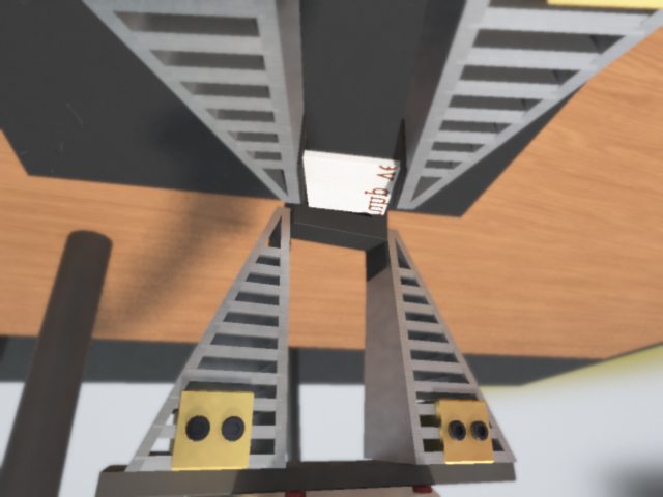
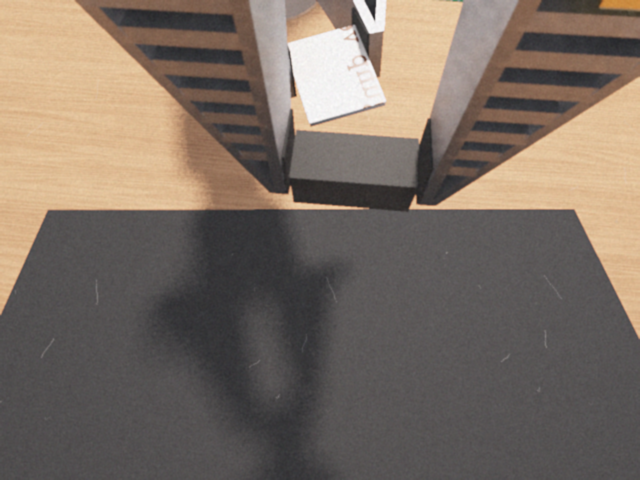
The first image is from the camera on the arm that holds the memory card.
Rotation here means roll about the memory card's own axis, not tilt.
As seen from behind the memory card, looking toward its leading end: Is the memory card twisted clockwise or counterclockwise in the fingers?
Clockwise
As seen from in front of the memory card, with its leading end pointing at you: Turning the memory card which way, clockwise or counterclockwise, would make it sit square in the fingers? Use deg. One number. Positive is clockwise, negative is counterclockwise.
4
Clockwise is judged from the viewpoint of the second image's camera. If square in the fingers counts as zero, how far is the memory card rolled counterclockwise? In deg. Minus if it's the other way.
4
